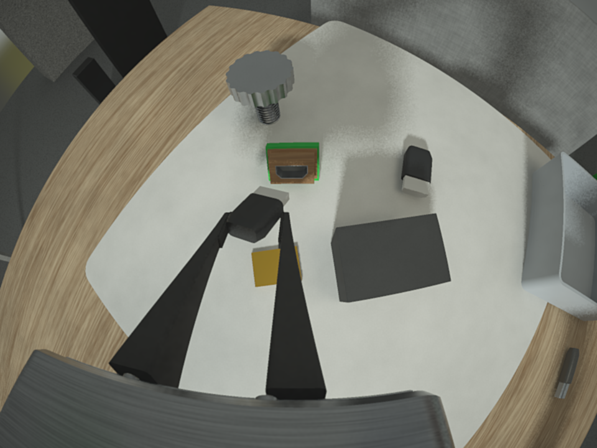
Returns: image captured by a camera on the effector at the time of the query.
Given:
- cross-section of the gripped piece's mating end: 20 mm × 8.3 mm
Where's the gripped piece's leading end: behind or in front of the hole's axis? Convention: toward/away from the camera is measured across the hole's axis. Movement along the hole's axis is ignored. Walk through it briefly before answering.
Tip at (274, 194), hole at (291, 172)
Gap along the axis ≈ 19.8 mm
Pushed straight in, it lands at (278, 179)
Its miss has a component of 9.3 px away from the viewer
Scale that way ≈ 1.31 px/mm
Offset = 9.3 / 1.31 = 7.1 mm
Final answer: Behind

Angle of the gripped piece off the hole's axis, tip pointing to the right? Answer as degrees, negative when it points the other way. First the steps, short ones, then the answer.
Tip at (274, 194)
30 mm back along its center line: (249, 223)
If it were straight, that would be at (268, 225)
The difference has a component of 19.7 px to the left
At about 1.87 px/mm, that's 19.7 / 1.87 = 10.5 mm
Its tail end leans asin(10.5 / 30) = 20° that way, so its tip points to the right
Final answer: 20

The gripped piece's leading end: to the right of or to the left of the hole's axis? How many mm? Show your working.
Tip at (274, 194), hole at (291, 172)
Gap along the axis ≈ 19.8 mm
Pushed straight in, it lands at (278, 179)
Its miss has a component of 12.2 px to the left
Scale that way ≈ 1.49 px/mm
Offset = 12.2 / 1.49 = 8.2 mm
Final answer: Left, 8.2 mm

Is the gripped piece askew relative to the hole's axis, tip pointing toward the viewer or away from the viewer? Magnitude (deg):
Toward, 5 deg

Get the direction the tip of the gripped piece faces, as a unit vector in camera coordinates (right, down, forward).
[0.40, -0.58, 0.71]

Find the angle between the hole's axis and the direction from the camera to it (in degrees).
27 deg
